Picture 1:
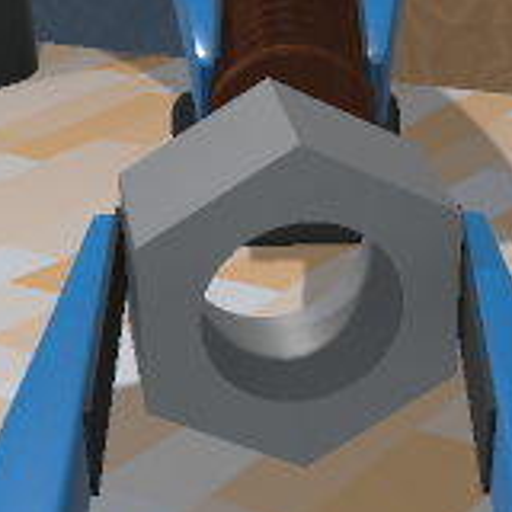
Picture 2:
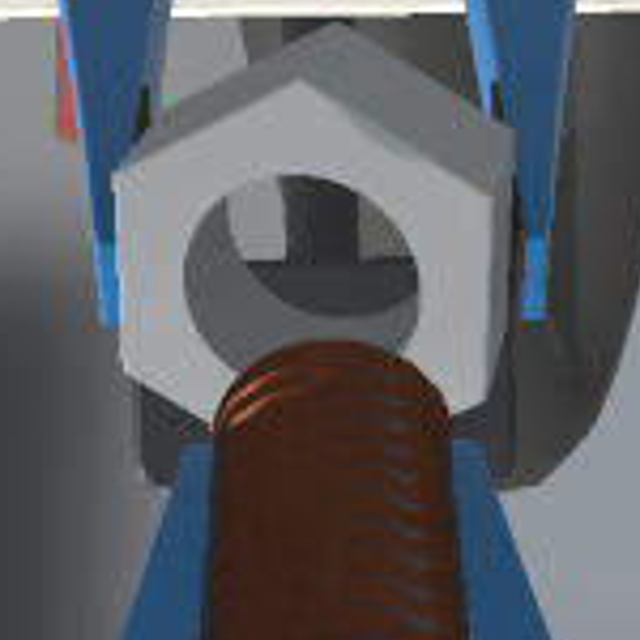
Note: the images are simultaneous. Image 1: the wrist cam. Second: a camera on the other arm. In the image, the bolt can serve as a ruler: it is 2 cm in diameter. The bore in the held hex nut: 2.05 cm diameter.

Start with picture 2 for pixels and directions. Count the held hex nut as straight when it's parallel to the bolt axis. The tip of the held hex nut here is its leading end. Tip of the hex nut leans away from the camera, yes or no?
No

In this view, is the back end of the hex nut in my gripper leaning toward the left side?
No

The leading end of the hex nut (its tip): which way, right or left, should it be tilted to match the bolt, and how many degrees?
Right, 11°

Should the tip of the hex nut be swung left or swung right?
It should be swung right.

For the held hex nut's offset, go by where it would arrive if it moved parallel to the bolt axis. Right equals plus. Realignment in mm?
2 mm

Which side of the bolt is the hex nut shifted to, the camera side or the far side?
The camera side, 6 mm.

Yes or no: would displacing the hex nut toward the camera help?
No

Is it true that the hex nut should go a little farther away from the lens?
Yes
